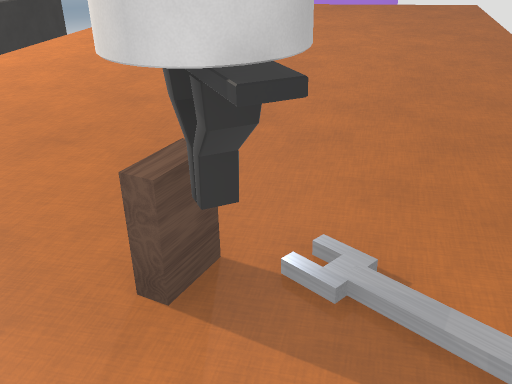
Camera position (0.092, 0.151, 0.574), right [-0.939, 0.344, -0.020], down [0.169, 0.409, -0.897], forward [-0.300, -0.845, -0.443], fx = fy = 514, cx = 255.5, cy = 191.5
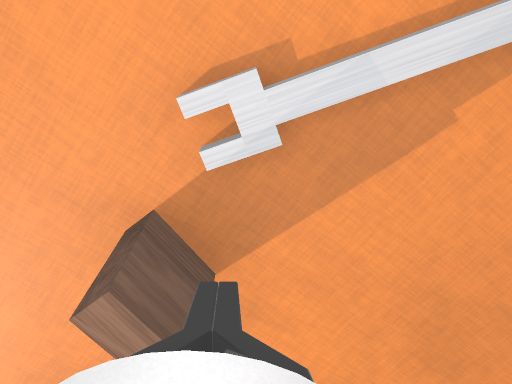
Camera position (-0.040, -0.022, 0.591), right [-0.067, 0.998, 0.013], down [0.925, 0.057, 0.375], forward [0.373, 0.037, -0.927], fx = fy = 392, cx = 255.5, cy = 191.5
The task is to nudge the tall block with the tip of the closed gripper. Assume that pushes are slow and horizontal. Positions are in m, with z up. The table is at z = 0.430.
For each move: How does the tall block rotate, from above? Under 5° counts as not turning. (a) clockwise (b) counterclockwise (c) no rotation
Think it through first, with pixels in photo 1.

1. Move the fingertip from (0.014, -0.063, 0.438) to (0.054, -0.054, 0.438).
Center of mass: (175, 219)
Path: (261, 232) to (189, 257)
The line of the push goes through the center of mass.
The fingertip meets that side 38° from head-on, so it slides along it, and the force ends up right of the center of mass.
That turns it counterclockwise.
Answer: b
